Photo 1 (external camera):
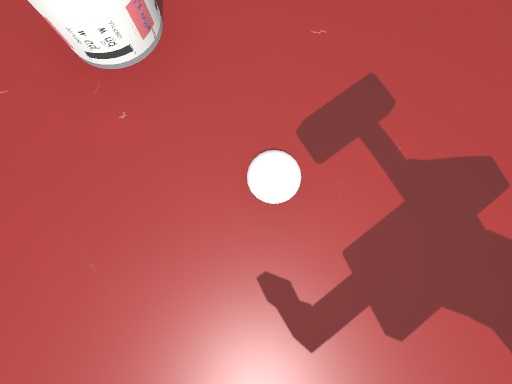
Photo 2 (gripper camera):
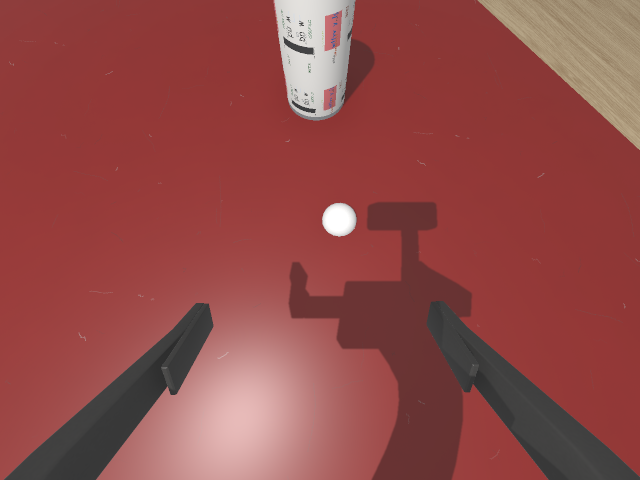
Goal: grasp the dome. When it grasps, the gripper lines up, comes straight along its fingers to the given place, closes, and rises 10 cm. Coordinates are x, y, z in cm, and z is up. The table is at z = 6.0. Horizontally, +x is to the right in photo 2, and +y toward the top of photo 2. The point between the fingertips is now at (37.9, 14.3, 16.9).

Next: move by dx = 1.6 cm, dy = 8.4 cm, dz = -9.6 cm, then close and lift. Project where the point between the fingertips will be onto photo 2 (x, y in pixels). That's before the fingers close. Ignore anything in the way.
(337, 221)

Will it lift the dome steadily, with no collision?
No.

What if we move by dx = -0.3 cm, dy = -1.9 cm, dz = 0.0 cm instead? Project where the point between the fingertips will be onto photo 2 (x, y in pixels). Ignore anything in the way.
(314, 356)

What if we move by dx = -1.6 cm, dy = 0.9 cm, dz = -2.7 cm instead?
(293, 297)

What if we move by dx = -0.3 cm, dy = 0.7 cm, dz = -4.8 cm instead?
(315, 303)

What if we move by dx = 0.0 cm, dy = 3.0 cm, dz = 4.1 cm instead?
(319, 225)

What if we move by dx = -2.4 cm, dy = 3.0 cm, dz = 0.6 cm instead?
(270, 249)

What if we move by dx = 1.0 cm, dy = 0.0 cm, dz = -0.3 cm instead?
(341, 313)

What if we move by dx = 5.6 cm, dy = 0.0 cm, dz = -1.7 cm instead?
(423, 314)

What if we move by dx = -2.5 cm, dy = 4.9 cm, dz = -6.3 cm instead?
(287, 248)
